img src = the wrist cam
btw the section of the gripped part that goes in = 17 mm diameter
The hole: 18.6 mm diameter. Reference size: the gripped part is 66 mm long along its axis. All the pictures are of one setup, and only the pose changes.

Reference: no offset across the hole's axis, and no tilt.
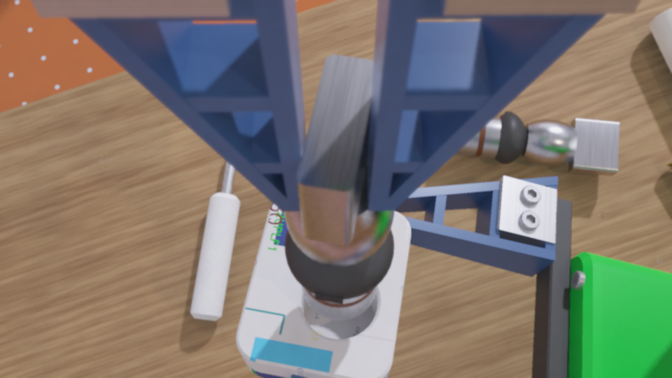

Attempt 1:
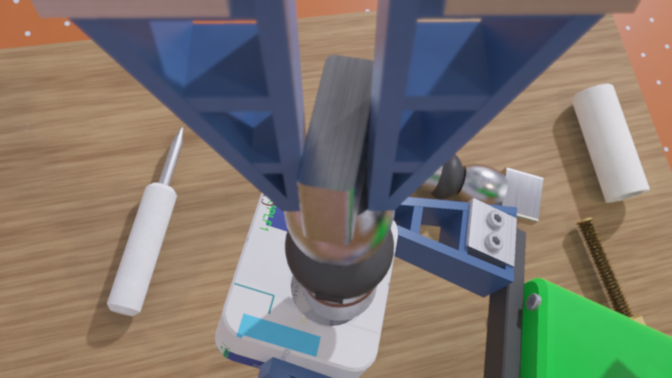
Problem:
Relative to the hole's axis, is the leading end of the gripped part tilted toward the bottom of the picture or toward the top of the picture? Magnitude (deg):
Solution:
up, 4°
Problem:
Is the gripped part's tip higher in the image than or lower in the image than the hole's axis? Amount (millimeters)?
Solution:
lower, 3.2 mm

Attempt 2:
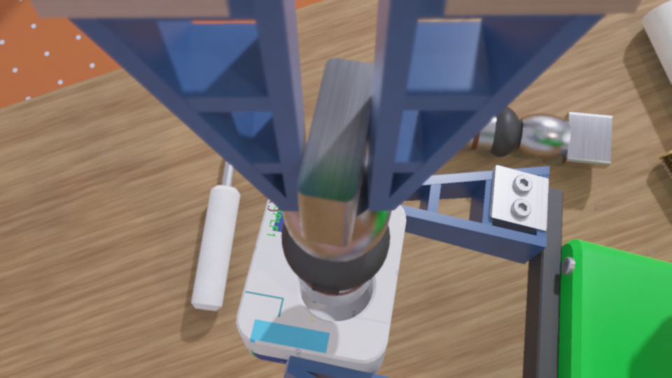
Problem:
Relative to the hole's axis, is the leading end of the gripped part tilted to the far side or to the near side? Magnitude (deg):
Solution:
far side, 4°
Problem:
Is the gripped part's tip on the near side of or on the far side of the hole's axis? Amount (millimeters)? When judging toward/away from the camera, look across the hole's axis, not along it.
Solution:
near side, 1.9 mm

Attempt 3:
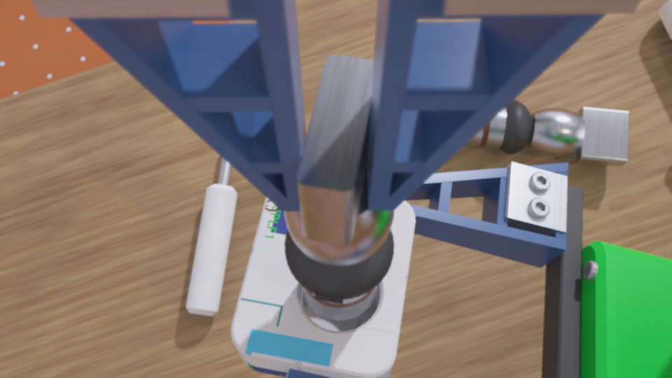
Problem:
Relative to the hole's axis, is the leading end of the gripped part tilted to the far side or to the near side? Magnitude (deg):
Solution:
0°
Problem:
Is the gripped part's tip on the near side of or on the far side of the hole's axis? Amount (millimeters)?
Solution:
far side, 0.6 mm

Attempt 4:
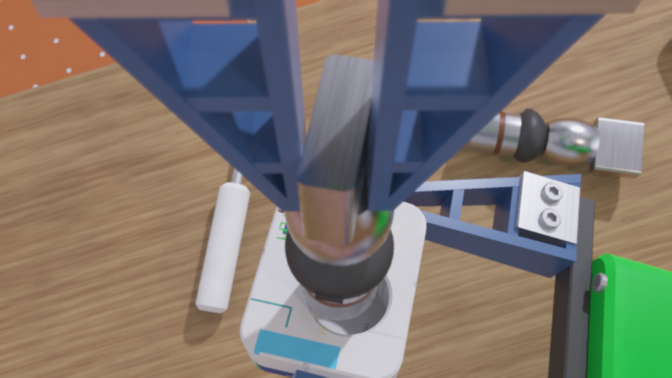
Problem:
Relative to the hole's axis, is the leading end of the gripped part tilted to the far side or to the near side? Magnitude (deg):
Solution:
0°
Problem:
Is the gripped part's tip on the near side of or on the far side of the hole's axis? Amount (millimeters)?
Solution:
far side, 0.9 mm

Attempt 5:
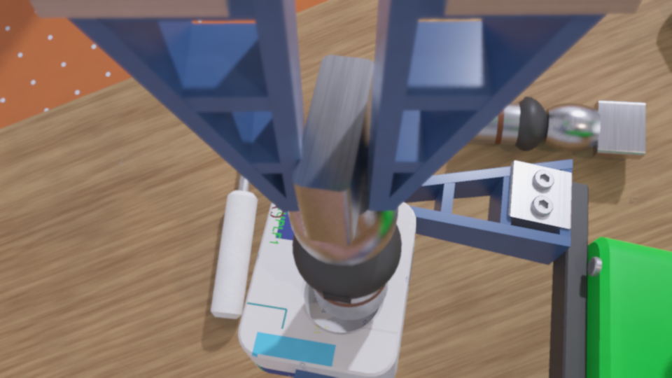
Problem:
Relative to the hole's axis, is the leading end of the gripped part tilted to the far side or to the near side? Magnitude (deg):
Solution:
0°
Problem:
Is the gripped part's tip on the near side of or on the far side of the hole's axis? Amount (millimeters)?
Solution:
near side, 0.7 mm

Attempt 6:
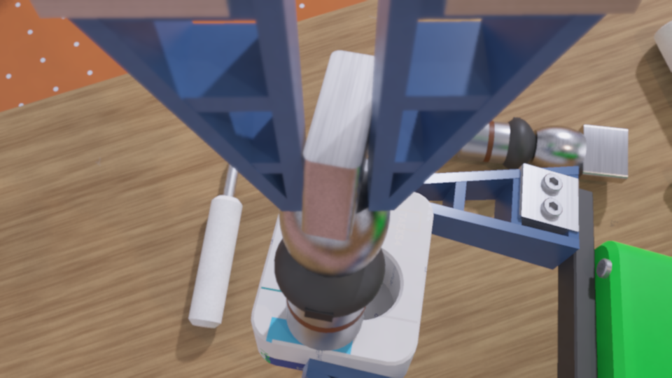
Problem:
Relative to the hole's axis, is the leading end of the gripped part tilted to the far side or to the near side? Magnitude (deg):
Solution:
near side, 5°
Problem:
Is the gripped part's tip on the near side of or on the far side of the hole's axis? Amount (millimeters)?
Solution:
near side, 9.5 mm

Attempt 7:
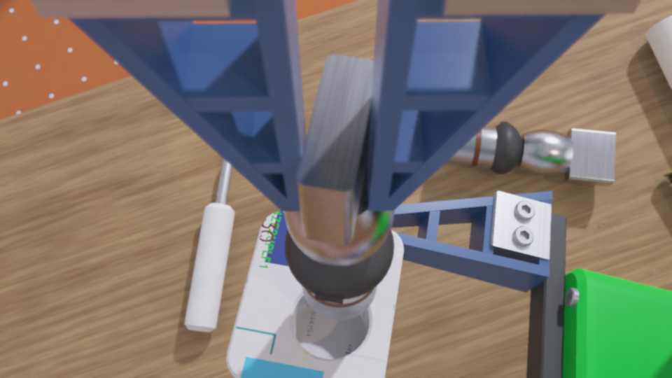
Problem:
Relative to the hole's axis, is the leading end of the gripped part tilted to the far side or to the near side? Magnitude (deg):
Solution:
0°
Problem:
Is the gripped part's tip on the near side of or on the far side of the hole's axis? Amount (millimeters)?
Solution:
far side, 4.4 mm
